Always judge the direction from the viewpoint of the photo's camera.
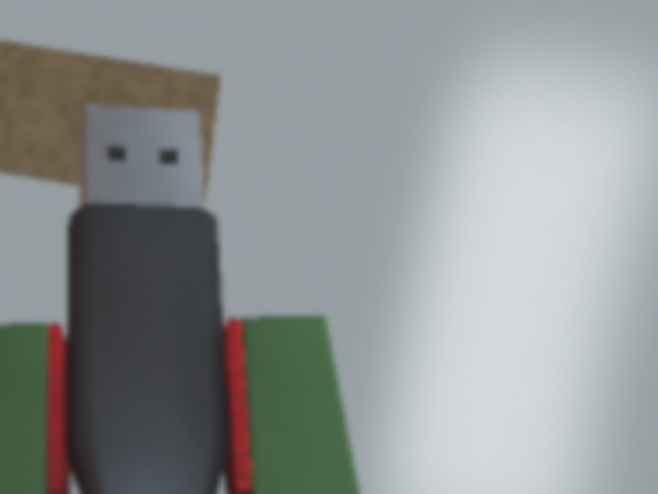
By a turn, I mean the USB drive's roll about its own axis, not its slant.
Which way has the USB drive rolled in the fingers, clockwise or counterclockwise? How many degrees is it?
clockwise, 10 degrees

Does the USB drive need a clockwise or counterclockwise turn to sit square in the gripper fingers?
counterclockwise
